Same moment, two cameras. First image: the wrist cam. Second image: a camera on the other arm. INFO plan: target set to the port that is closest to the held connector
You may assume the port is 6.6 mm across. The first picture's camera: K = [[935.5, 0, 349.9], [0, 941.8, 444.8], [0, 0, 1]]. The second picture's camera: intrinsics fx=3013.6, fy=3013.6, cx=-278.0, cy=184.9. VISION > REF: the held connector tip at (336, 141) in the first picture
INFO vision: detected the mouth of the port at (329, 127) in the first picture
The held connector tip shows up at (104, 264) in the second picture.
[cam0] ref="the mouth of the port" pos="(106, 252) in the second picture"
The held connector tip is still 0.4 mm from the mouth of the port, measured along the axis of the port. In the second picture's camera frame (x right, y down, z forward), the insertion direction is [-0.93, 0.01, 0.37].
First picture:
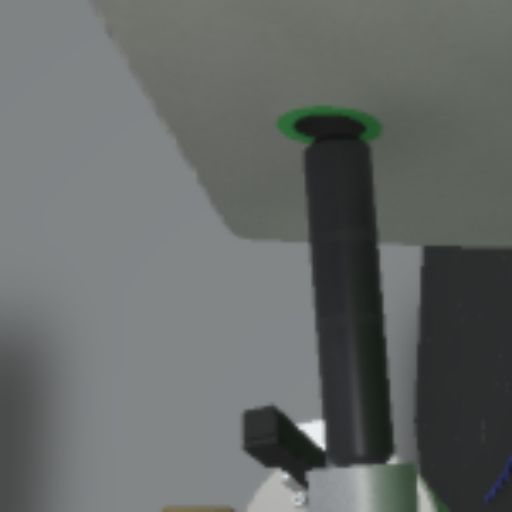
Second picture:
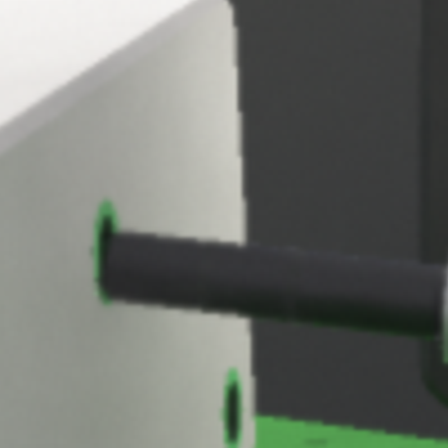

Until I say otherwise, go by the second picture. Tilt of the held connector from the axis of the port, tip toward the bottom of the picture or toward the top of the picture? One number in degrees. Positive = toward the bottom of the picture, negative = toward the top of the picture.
-6
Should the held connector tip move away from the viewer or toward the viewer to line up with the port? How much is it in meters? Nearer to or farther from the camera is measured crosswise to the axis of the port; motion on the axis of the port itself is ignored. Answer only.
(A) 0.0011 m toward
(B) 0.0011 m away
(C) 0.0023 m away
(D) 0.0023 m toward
C
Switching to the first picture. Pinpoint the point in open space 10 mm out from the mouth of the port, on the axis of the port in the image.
(325, 238)
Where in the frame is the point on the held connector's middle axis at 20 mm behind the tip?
(352, 357)
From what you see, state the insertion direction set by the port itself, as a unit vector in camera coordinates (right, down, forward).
[0.04, -1.00, 0.03]
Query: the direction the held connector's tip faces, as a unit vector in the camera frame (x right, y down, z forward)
[-0.08, -1.00, 0.04]
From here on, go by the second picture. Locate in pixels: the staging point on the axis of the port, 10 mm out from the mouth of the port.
(218, 252)
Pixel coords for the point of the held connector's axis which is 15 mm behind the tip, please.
(274, 284)
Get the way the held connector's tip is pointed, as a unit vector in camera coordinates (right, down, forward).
[-0.93, -0.10, 0.35]
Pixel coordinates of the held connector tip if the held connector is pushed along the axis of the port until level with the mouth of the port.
(100, 264)
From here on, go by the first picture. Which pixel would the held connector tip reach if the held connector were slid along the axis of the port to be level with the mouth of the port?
(336, 137)
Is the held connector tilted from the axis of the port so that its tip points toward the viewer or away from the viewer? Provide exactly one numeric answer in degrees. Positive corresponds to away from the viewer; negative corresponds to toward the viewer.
0
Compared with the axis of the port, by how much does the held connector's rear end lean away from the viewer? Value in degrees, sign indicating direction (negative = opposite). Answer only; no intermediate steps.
0
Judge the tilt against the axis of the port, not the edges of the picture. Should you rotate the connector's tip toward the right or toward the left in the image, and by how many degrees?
Toward the right, 6°
